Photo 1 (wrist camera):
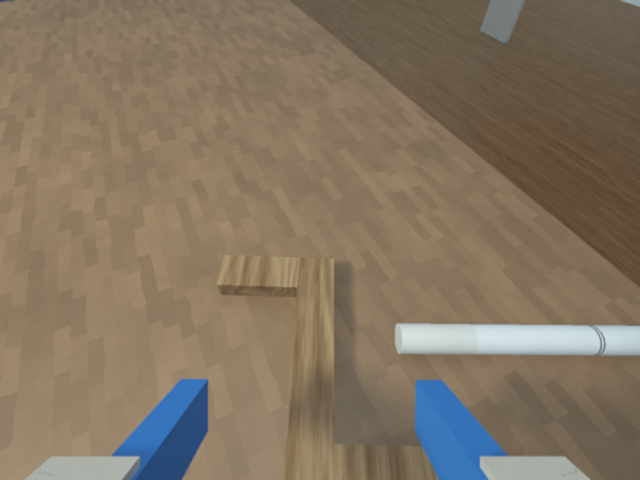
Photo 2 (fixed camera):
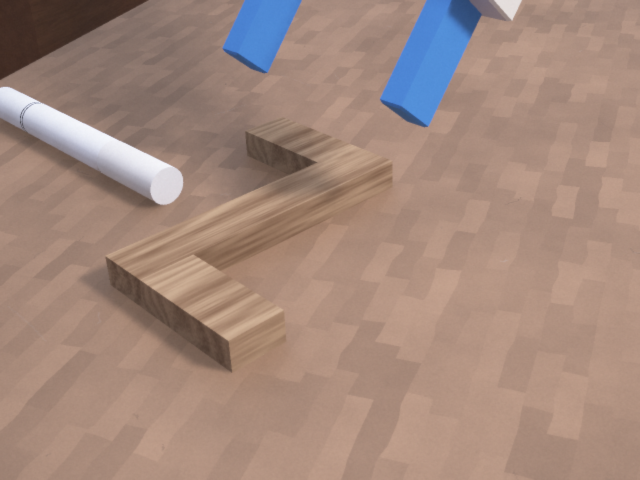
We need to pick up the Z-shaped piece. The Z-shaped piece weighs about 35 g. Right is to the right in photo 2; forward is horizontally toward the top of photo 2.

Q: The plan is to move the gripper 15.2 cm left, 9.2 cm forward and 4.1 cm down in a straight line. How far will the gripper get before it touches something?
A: About 15.6 cm
